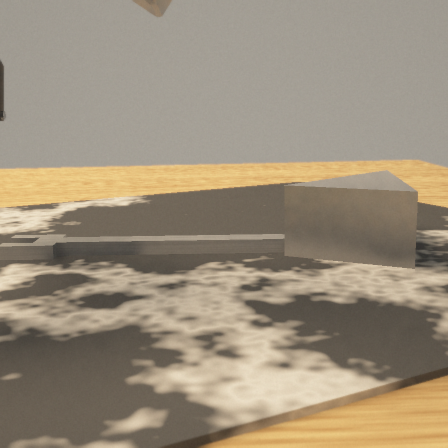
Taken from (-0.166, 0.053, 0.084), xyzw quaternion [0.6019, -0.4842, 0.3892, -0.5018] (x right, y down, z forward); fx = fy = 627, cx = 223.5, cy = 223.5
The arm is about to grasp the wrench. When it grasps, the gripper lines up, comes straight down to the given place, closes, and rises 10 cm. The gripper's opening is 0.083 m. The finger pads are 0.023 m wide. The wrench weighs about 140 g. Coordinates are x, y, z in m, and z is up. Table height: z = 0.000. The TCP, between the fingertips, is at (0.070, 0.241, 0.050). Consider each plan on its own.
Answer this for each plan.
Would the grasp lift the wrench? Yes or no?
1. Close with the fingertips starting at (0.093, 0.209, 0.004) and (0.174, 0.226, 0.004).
Yes
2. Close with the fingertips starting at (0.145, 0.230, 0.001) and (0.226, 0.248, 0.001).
No
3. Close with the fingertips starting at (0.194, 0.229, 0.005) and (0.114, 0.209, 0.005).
Yes
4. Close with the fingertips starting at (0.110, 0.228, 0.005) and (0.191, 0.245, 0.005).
Yes
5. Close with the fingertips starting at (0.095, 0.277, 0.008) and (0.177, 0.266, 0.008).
No
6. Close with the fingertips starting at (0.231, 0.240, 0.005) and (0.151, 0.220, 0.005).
No
